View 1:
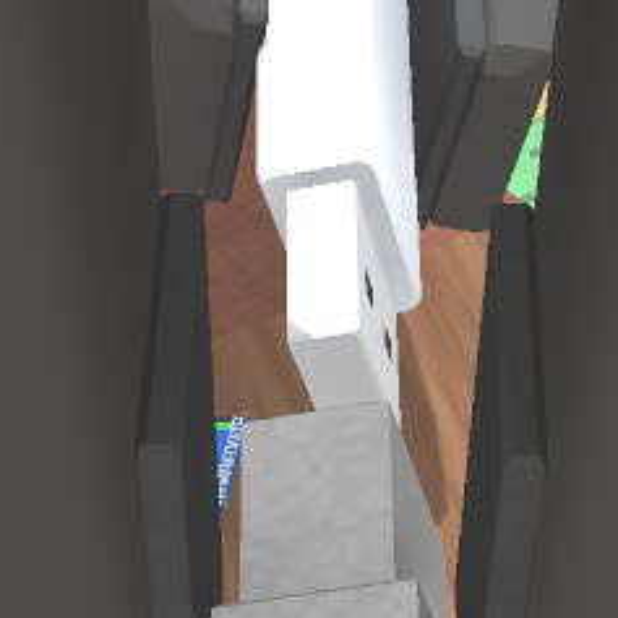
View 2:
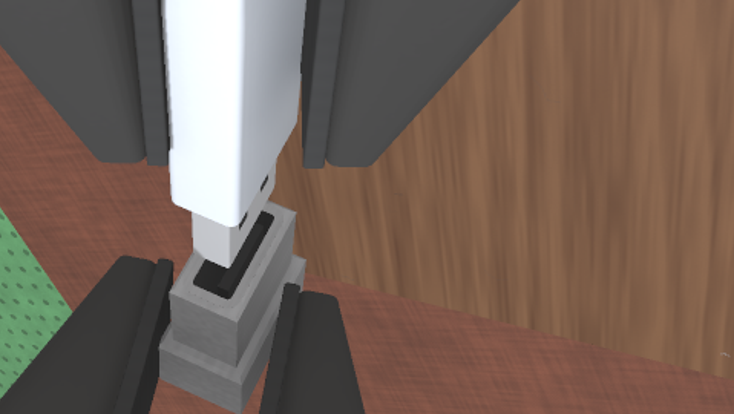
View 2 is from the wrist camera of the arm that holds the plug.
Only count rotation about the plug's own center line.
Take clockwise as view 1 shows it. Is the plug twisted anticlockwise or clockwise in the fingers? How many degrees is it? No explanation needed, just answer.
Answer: Anticlockwise, 25°

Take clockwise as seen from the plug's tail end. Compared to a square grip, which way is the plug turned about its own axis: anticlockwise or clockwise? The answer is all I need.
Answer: Clockwise

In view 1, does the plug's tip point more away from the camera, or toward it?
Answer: Toward

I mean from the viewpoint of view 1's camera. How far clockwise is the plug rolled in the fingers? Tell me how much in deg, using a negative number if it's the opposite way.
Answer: -25

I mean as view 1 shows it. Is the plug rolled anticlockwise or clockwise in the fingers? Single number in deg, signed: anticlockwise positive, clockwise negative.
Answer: 25
